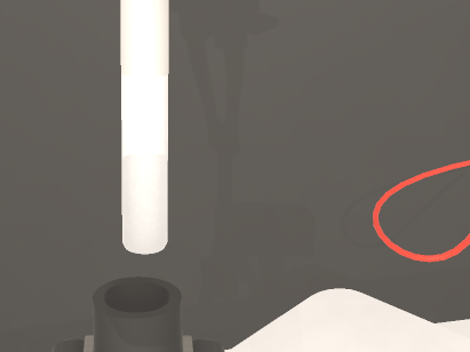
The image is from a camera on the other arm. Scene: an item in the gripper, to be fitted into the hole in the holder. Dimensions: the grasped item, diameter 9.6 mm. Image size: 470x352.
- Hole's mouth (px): x=137, y=296
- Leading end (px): x=144, y=245
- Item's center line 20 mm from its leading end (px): x=144, y=154
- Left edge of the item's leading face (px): x=124, y=245
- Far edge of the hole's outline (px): x=136, y=281
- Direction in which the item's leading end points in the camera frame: [0.00, 0.99, 0.15]
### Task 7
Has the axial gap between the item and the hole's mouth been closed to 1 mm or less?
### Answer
No
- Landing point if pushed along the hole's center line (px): x=145, y=267
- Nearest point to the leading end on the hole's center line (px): x=136, y=272
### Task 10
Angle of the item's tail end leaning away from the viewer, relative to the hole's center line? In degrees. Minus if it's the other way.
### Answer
-1.7
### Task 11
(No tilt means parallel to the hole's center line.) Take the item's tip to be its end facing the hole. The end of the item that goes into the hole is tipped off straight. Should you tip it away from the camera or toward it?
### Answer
toward
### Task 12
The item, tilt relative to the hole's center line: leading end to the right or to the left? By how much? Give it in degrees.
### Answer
1.0° left
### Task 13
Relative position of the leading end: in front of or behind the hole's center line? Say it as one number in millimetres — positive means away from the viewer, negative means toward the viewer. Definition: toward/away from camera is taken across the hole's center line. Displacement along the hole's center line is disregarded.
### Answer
13.1
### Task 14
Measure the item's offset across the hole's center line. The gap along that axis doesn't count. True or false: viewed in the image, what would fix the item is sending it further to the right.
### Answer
False
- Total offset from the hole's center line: 13.2 mm
